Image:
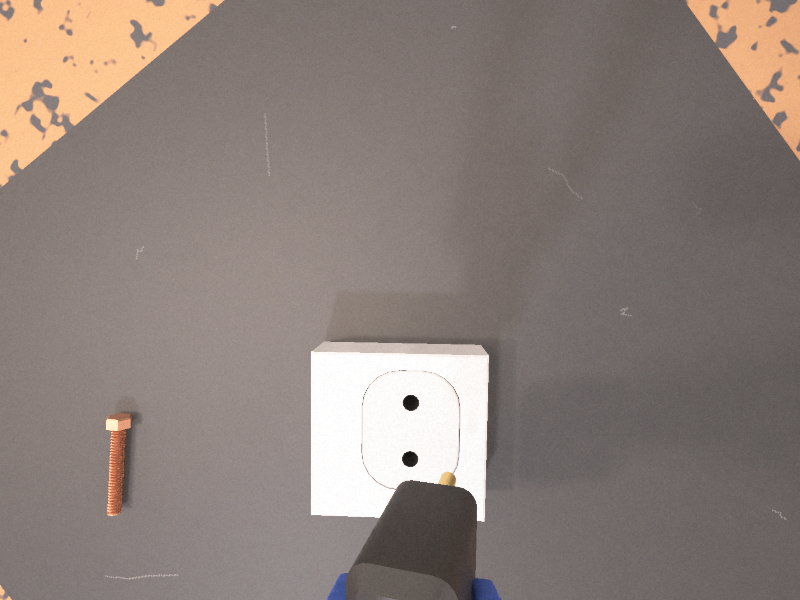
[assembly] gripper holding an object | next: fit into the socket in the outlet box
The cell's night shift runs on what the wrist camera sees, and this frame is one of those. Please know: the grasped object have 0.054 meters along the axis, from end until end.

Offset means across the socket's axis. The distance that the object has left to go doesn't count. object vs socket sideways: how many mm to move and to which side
10 mm, left
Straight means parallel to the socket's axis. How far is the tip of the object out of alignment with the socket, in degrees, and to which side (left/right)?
13 degrees, right
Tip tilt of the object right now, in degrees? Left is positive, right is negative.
-13°
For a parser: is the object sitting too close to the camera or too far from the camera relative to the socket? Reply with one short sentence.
It is too far from the camera.
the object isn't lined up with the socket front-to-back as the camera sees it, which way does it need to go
forward, toward the camera
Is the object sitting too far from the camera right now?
Yes
